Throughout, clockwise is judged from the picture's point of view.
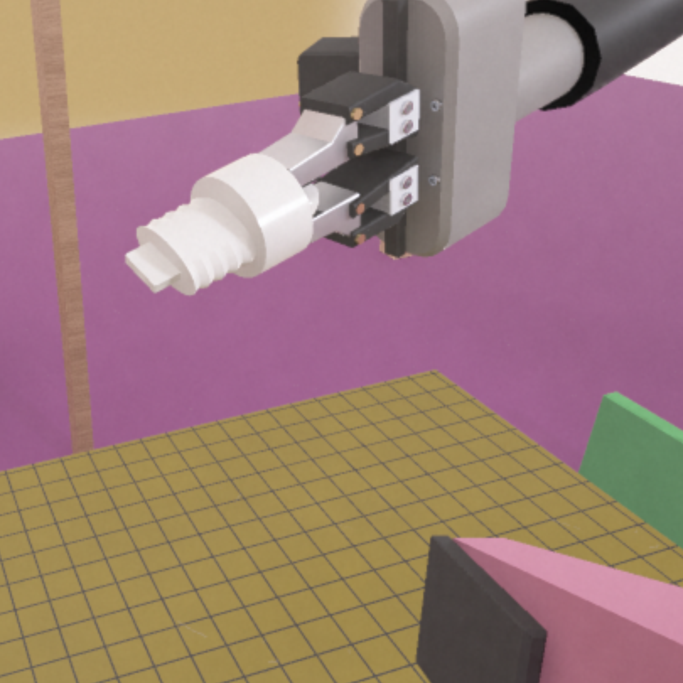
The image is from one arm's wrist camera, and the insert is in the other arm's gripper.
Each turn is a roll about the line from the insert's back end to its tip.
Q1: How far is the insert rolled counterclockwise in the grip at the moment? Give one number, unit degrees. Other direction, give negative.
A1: -22
